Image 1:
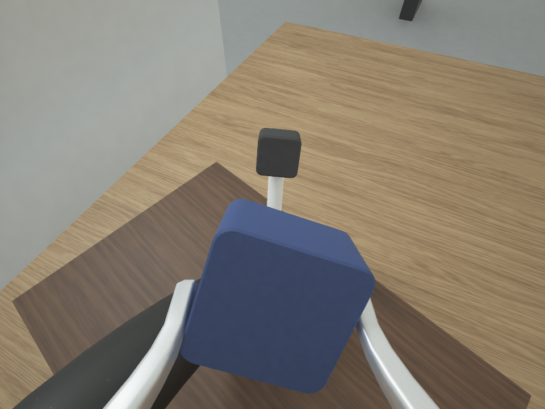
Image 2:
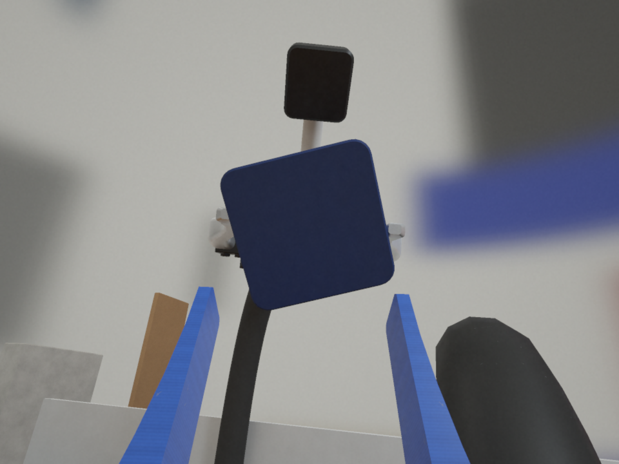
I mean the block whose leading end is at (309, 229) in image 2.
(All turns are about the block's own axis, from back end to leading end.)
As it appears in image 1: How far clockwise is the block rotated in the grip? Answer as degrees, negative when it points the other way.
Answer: 19
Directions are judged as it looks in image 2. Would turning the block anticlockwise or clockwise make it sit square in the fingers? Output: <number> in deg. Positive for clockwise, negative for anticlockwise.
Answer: 19
